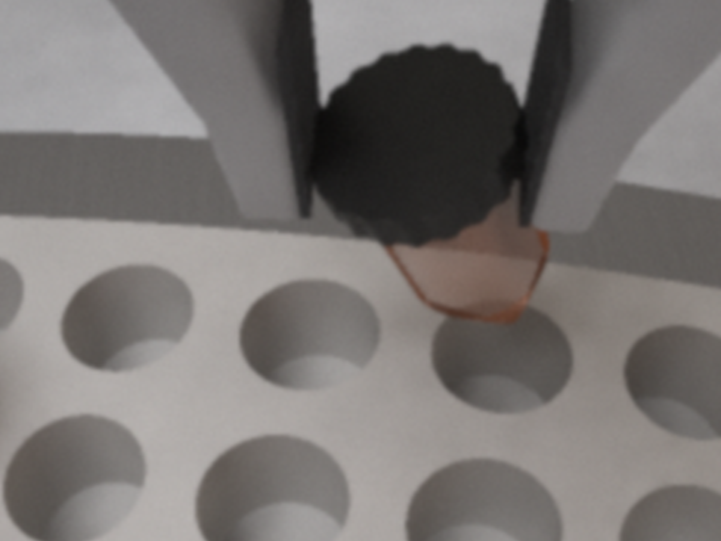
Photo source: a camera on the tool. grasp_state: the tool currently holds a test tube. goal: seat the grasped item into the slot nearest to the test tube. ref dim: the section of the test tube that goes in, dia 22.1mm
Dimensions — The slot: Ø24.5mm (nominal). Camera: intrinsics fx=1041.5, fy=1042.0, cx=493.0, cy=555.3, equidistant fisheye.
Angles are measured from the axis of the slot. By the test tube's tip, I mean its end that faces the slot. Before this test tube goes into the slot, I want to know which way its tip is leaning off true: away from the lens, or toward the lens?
Away from the lens
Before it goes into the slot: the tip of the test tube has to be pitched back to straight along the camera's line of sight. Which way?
Toward the lens
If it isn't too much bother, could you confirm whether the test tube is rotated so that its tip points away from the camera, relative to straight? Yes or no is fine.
Yes
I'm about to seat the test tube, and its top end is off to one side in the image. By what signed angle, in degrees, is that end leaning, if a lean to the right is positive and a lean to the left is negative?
-17°
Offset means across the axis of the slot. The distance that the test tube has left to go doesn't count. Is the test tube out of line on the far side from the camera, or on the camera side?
On the far side from the camera, 2.8 mm.
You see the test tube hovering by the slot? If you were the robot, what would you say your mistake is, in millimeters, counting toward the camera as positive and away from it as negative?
-2.8 mm
